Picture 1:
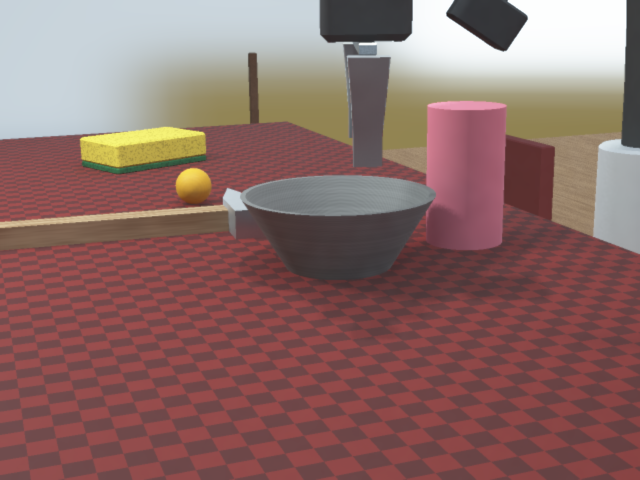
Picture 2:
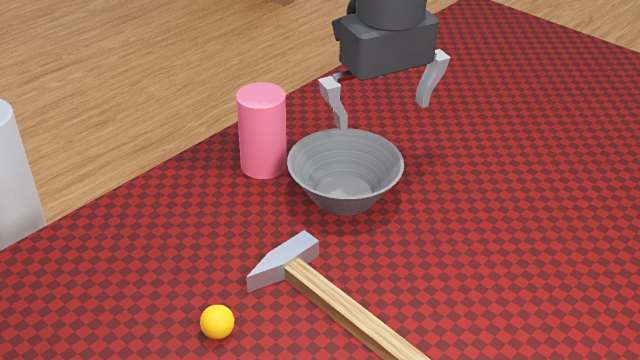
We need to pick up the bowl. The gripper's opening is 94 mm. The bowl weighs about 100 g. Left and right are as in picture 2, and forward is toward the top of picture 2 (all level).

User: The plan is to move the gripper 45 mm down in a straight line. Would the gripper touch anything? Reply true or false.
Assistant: false
